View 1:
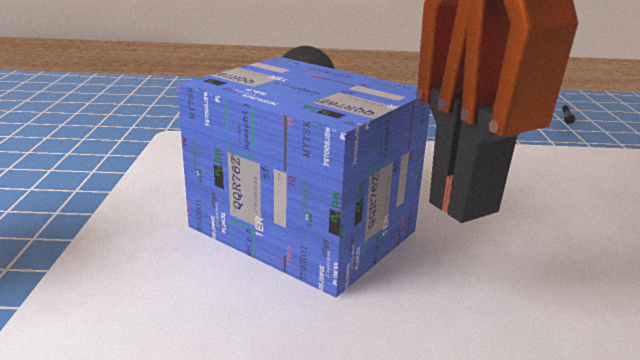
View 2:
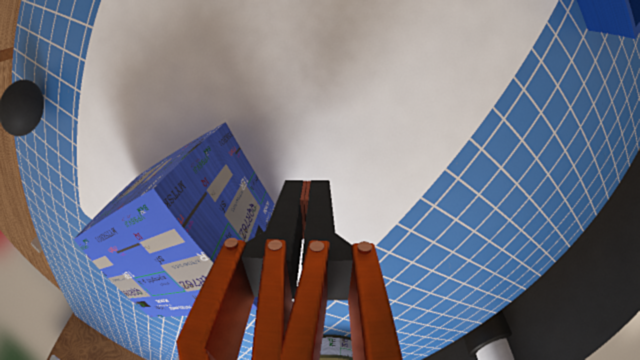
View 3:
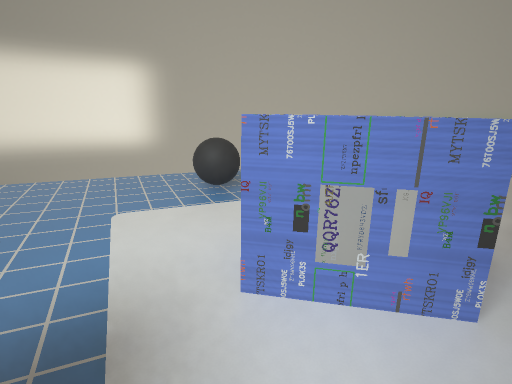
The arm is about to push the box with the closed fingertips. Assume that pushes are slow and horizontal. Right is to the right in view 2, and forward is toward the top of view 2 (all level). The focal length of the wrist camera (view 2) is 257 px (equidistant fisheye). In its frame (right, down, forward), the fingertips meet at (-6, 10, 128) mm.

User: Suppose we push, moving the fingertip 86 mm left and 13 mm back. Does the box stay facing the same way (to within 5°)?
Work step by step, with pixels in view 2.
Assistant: The push goes from (307, 199) to (168, 213).
In view 2, it goes mostly left.
The center of mass is at (177, 228). Projected to the push's height, it's at (172, 236).
The push's line passes above the center of mass.
Pushing left, above the center of mass, turns it counterclockwise.
Answer: No

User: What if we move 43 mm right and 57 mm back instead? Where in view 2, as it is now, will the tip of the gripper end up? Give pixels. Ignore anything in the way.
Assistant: (376, 273)

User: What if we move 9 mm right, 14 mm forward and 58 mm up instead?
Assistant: (326, 272)

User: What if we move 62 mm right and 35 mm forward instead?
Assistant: (439, 138)
